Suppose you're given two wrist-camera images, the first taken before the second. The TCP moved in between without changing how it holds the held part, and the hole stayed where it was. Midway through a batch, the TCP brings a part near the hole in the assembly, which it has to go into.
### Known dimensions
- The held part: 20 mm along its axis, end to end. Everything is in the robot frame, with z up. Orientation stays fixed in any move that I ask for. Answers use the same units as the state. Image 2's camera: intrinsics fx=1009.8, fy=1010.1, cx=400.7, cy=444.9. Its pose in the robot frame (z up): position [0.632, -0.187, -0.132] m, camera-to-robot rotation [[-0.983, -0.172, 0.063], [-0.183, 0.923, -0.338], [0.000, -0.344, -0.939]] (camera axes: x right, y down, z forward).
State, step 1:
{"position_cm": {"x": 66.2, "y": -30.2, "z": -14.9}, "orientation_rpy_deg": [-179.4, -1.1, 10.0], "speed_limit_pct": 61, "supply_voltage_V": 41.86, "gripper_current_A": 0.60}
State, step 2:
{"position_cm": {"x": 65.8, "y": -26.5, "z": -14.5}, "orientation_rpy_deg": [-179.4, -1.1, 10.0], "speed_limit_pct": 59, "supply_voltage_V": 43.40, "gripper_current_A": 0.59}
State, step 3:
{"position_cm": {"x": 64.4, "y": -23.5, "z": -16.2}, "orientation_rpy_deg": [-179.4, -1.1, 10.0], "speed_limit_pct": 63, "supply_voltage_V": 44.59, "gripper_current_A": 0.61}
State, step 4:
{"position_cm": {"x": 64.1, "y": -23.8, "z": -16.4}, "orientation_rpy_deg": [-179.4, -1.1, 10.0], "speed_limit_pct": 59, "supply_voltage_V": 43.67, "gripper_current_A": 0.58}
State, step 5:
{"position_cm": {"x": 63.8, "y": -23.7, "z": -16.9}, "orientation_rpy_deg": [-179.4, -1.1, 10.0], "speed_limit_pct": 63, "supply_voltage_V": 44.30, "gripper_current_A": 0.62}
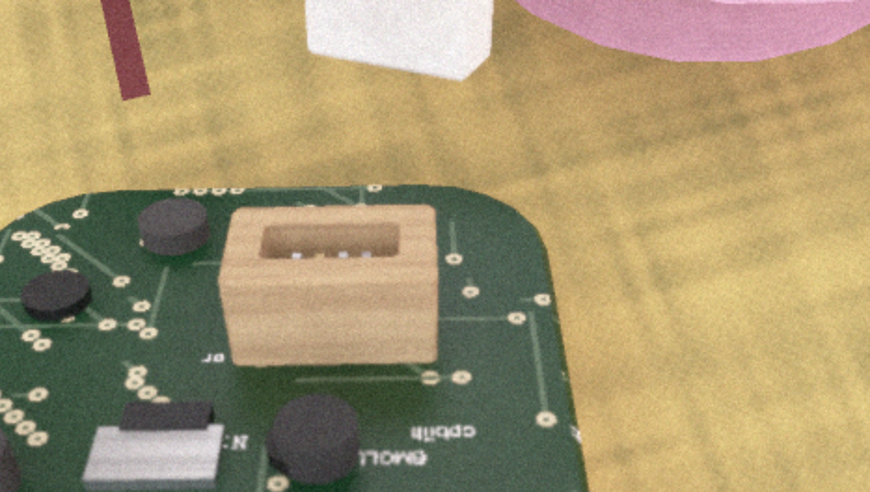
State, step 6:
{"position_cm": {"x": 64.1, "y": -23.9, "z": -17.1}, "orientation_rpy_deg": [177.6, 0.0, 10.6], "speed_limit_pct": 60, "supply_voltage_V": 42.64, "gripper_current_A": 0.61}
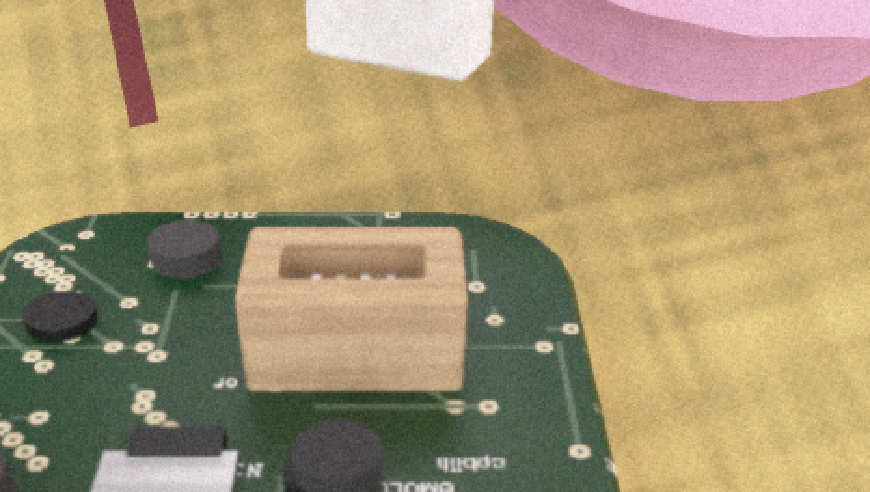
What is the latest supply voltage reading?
42.64 V
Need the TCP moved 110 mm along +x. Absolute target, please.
{"x": 75.1, "y": -23.9, "z": -17.1}
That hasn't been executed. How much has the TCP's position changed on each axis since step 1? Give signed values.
{"x": -2.1, "y": 6.3, "z": -2.2}
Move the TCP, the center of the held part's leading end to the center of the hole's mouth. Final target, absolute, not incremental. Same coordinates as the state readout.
{"x": 64.4, "y": -23.5, "z": -19.0}
